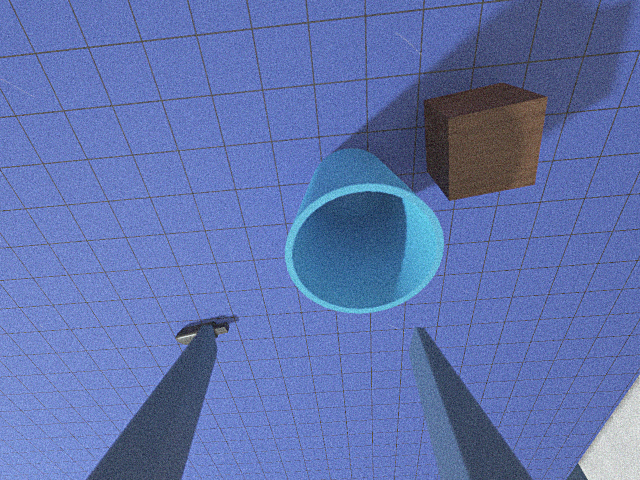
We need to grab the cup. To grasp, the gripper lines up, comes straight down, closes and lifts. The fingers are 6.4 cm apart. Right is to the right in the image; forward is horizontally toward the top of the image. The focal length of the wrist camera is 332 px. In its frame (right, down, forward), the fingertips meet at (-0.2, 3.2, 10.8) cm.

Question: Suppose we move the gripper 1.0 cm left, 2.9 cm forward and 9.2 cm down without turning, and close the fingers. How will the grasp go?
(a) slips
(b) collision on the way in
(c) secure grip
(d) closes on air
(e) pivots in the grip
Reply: b

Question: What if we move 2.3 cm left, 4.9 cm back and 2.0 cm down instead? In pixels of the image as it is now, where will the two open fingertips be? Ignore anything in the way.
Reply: (195, 374) and (335, 375)

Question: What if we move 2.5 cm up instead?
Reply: (190, 411) and (433, 412)

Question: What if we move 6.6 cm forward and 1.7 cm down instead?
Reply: (188, 112) and (434, 116)

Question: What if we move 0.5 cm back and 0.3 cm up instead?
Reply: (215, 354) and (411, 355)

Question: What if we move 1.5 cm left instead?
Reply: (169, 337) and (366, 339)

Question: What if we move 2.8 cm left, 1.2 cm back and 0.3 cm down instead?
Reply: (142, 354) and (325, 355)

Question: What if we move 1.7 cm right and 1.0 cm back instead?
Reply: (270, 357) and (457, 358)
